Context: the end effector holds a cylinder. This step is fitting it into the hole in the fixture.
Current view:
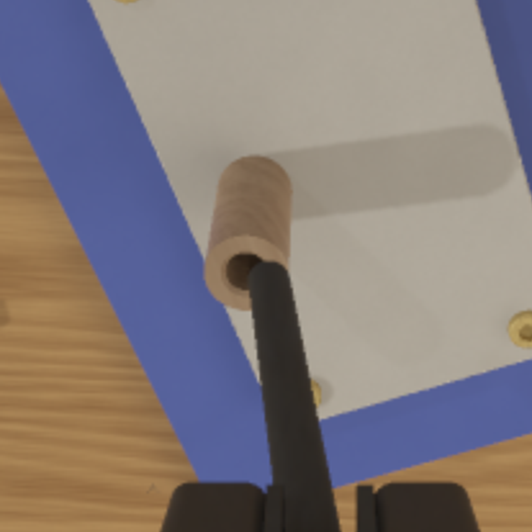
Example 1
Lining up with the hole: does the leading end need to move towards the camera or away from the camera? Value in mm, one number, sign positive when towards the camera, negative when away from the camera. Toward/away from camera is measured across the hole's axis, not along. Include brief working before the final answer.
Leading end at (268, 278), hole at (246, 273)
Gap along the axis ≈ 9.3 mm
Pushed straight in, it lands at (271, 240)
Its miss has a component of 35.9 px towards the camera
Scale that way ≈ 7.77 px/mm
Offset = 35.9 / 7.77 = 4.6 mm
So: -4.6
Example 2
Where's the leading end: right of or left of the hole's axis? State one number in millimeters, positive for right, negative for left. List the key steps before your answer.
Leading end at (268, 278), hole at (246, 273)
Gap along the axis ≈ 9.3 mm
Pushed straight in, it lands at (271, 240)
Its miss has a component of 22.0 px right
Scale that way ≈ 8.71 px/mm
Offset = 22.0 / 8.71 = 2.5 mm
So: 2.5
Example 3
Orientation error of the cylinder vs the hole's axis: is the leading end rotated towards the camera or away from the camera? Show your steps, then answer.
Leading end at (268, 278)
30 mm back along its center line: (290, 412)
If it were straight, that would be at (257, 439)
The difference has a component of 27.9 px towards the camera
At about 9.45 px/mm, that's 27.9 / 9.45 = 3.0 mm
Its rear end leans asin(3.0 / 30) = 6° that way, so its leading end points away from the camera
So: Away
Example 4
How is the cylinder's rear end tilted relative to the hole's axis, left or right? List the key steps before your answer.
Leading end at (268, 278)
30 mm back along its center line: (290, 412)
If it were straight, that would be at (257, 439)
The difference has a component of 30.1 px right
At about 11.48 px/mm, that's 30.1 / 11.48 = 2.6 mm
Its rear end leans asin(2.6 / 30) = 5° that way, so its leading end points left
So: Right
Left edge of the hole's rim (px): (225, 271)
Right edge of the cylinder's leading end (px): (285, 279)
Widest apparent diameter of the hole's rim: 43 px
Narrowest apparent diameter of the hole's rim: 38 px
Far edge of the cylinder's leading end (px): (267, 293)
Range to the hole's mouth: 14.7 cm
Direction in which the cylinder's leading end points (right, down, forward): [-0.10, -0.45, 0.89]
